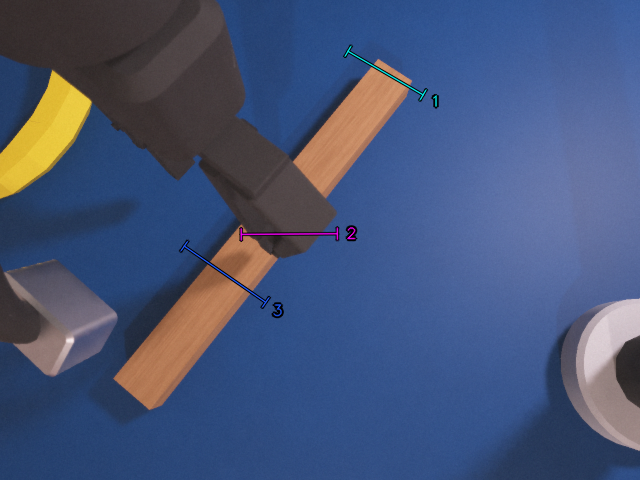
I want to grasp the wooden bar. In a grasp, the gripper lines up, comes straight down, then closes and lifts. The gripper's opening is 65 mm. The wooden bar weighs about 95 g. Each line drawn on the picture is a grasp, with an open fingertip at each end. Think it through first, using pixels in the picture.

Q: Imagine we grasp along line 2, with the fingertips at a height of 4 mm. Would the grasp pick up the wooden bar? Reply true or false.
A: Open fingertips: (241, 234) and (337, 233)
Way in: a finger hits the wooden bar at (235, 240).
Answer: false
